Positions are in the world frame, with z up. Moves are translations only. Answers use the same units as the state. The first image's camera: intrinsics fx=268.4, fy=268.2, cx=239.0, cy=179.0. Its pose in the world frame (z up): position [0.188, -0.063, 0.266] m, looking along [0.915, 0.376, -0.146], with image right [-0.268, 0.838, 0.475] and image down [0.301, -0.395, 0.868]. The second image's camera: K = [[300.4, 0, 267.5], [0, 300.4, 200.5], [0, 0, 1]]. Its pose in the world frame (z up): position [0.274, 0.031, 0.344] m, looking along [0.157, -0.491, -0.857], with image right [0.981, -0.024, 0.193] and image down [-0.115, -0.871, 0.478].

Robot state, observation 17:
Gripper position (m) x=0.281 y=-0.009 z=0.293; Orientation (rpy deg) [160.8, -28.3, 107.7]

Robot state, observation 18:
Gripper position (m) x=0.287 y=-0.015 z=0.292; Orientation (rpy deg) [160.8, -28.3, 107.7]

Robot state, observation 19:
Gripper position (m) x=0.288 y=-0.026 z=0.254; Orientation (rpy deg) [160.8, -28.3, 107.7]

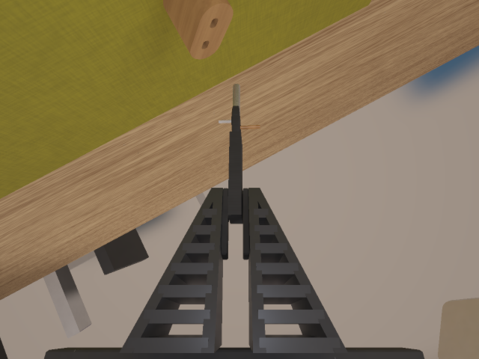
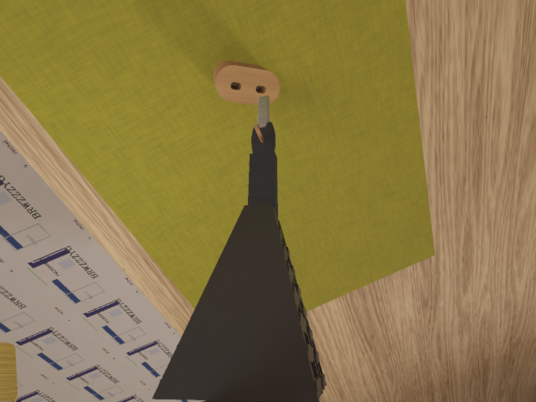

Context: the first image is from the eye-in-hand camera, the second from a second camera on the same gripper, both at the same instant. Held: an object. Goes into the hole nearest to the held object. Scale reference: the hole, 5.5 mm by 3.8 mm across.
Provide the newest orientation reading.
[160.8, -28.3, 107.7]

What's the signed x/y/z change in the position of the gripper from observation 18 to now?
x=0.001 y=-0.011 z=-0.038

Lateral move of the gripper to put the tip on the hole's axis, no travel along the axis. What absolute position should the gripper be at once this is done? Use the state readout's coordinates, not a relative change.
x=0.292 y=-0.027 z=0.254
